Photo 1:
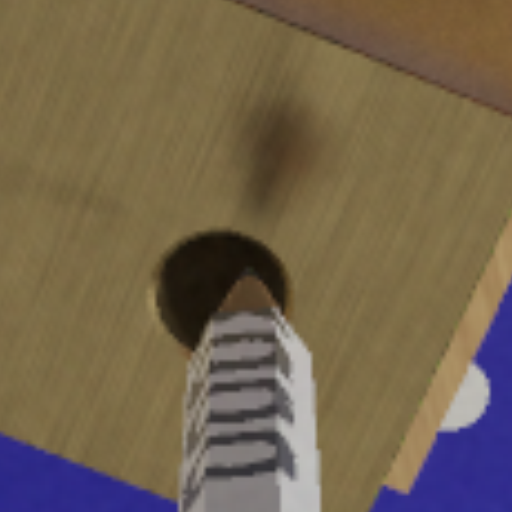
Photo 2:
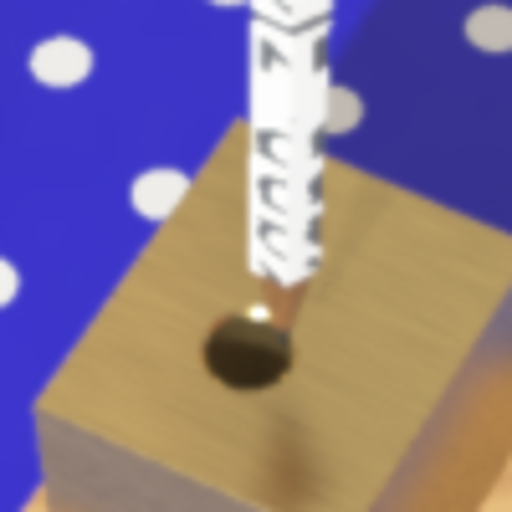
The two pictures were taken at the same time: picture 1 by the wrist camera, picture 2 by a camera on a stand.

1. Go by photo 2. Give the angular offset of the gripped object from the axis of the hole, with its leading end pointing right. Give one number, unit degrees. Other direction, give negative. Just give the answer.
-2
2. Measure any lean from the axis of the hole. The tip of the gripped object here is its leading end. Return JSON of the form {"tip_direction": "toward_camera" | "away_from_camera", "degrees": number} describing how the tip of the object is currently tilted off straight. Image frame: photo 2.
{"tip_direction": "away_from_camera", "degrees": 4}
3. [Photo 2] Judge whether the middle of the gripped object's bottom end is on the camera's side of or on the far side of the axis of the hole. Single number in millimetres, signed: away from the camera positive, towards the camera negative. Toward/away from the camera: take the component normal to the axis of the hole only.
-4
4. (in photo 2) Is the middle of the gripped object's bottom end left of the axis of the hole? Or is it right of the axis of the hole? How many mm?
Right, 5 mm
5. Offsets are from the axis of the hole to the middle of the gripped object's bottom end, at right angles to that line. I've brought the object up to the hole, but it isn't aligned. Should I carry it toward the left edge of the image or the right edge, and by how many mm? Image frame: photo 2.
The left edge, 5 mm
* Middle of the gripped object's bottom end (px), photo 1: (249, 272)
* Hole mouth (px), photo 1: (220, 299)
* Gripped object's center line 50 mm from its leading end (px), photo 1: (249, 475)
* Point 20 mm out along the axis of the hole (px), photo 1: (205, 377)
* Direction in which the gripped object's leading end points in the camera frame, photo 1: [0.00, -0.41, 0.91]
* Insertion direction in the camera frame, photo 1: [0.06, -0.44, 0.90]
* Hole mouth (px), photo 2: (248, 350)
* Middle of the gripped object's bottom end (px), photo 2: (283, 343)
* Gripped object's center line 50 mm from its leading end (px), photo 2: (287, 147)
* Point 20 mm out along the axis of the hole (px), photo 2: (245, 270)
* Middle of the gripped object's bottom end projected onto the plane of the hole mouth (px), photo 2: (283, 372)
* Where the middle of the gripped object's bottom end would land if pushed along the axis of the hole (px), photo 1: (253, 246)
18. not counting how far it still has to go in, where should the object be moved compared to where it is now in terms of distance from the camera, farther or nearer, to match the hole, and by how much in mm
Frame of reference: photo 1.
farther, 6 mm
